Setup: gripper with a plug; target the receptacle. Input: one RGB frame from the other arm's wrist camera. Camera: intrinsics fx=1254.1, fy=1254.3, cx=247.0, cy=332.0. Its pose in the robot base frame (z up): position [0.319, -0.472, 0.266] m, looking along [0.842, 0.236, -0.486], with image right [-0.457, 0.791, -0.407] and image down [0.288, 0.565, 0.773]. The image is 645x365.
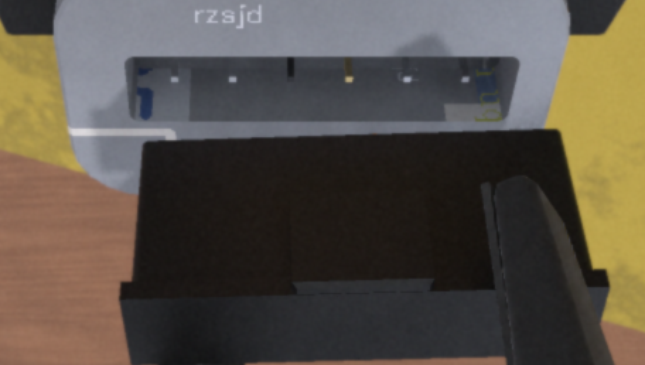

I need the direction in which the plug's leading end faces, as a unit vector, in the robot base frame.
[0.31, -0.29, -0.91]
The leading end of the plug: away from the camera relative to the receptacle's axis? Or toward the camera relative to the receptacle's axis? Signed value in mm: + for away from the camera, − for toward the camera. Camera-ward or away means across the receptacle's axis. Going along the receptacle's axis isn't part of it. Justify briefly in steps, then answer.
Leading end at (349, 166), receptacle at (320, 90)
Gap along the axis ≈ 12.3 mm
Pushed straight in, it lands at (343, 75)
Its miss has a component of 12.9 px toward the camera
Scale that way ≈ 7.23 px/mm
Offset = 12.9 / 7.23 = 1.8 mm
Answer: -1.8
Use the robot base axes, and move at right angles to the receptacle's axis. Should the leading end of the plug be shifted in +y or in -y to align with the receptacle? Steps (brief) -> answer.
Move right ≈ -2.4 mm, along [-0.54, 0.74, -0.41]
Move away from the camera ≈ 1.8 mm, along [0.81, 0.59, 0.01]
y: -2.4 × 0.74 + 1.8 × 0.59 = -0.7 mm
Answer: -y
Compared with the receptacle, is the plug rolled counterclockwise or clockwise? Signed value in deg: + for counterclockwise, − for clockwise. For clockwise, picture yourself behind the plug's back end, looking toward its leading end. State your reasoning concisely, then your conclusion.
Across its leading end, its midline runs from (145, 172) to (555, 160)
Matched to the receptacle, that would run from (145, 166) to (553, 166)
So it's rolled about 2° counterclockwise
Answer: 2
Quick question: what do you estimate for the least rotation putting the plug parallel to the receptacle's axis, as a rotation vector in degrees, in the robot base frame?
[-2, 3, -2]
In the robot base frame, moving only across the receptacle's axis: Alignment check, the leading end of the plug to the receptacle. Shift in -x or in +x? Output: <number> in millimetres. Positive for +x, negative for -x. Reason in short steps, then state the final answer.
Move right ≈ -2.4 mm, along [-0.54, 0.74, -0.41]
Move away from the camera ≈ 1.8 mm, along [0.81, 0.59, 0.01]
x: -2.4 × -0.54 + 1.8 × 0.81 = 2.8 mm
Answer: 2.8
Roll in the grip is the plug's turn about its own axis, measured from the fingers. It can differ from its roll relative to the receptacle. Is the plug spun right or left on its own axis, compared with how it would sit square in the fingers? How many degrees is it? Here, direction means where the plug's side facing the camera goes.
Right, 31°
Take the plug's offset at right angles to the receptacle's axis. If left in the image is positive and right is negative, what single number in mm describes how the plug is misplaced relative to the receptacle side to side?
-2.4 mm
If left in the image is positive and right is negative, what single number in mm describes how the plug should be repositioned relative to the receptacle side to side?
+2.4 mm
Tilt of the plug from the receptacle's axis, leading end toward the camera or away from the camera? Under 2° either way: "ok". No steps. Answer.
Away
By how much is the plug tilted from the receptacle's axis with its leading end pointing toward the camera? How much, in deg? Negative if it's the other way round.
-4
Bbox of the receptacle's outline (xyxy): [123, 56, 521, 121]
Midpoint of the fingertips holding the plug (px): (353, 263)
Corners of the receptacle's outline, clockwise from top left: (123, 56), (521, 56), (506, 121), (130, 121)
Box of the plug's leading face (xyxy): [141, 126, 562, 203]
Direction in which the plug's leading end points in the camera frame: [0.00, -0.77, 0.64]
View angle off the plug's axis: 43°
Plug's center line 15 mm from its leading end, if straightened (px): (357, 291)
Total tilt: 4°
